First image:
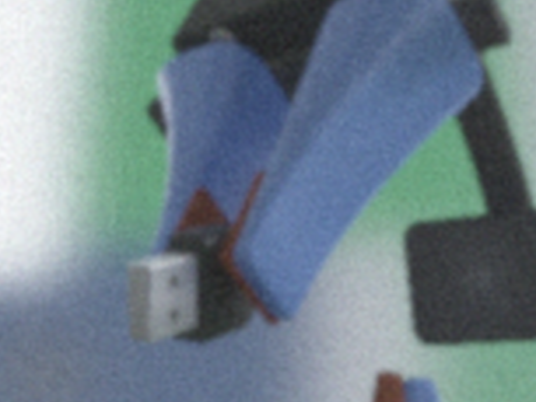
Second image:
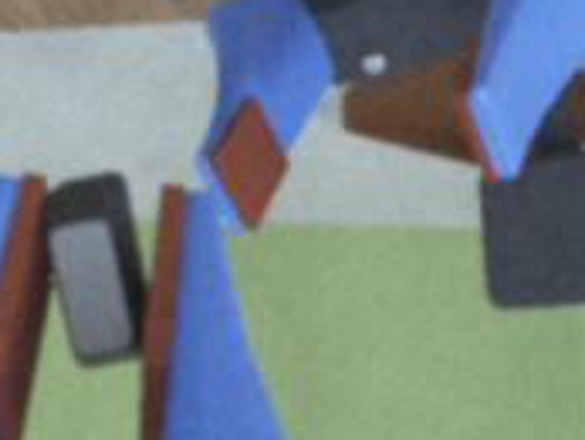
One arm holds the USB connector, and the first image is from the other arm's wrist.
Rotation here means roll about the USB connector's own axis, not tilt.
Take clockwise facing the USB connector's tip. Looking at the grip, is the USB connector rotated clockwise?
Yes

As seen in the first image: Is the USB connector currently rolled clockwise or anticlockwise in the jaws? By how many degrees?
16° clockwise

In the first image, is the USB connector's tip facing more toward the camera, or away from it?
Toward

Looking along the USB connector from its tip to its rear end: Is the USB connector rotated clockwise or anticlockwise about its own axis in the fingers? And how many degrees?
16° clockwise

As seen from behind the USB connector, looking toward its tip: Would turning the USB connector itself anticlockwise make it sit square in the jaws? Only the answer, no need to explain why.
No
